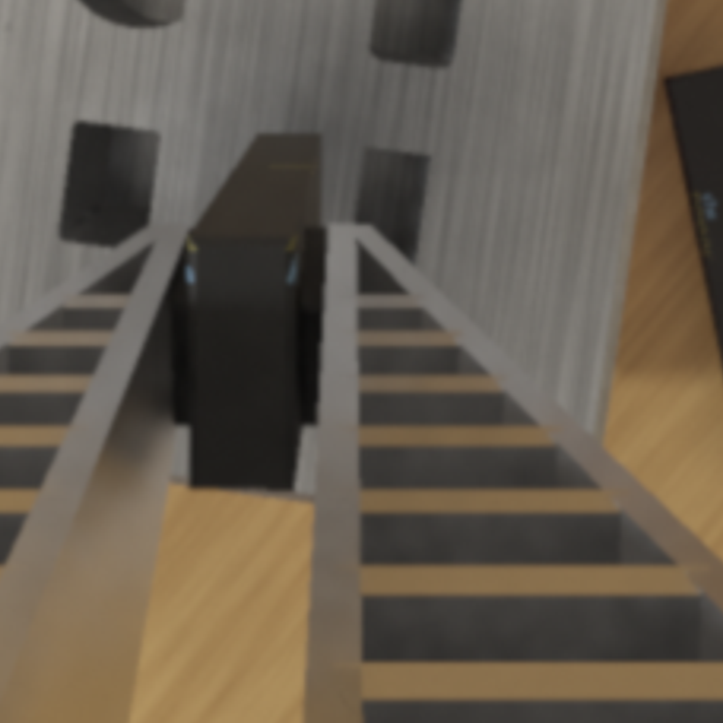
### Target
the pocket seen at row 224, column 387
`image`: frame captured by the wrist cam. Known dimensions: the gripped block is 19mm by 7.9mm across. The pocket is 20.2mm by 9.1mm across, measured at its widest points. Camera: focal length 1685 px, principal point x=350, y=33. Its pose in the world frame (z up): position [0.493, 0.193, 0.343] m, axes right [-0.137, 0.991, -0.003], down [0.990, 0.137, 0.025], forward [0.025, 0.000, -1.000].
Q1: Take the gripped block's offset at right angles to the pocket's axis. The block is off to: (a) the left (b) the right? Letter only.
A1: a
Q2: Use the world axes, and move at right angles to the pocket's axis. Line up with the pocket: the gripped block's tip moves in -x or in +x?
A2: +x
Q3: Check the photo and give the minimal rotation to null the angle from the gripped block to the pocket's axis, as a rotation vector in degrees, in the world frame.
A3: [0, 0, 0]
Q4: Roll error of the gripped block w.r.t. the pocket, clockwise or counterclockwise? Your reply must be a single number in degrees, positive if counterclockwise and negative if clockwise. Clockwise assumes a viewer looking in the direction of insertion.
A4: 8
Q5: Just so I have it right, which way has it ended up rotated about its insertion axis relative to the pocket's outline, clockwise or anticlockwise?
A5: Anticlockwise
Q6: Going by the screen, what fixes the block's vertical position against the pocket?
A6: Bring it lower
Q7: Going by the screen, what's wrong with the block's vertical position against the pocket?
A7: It's high
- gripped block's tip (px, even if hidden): x=289, y=210
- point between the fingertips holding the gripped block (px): x=260, y=279
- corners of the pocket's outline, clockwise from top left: x=364, y=146, x=431, y=155, x=410, y=302, x=344, y=293
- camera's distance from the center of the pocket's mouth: 23.0 cm
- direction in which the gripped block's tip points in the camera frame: [0.01, -0.03, 1.00]
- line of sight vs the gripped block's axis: 8 degrees
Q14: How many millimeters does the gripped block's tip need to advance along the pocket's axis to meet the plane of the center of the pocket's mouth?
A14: Unclear from nearly end-on: about 15 to 39 mm. A side view would settle it.
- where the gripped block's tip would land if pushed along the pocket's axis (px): x=295, y=190
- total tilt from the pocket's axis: 0 degrees
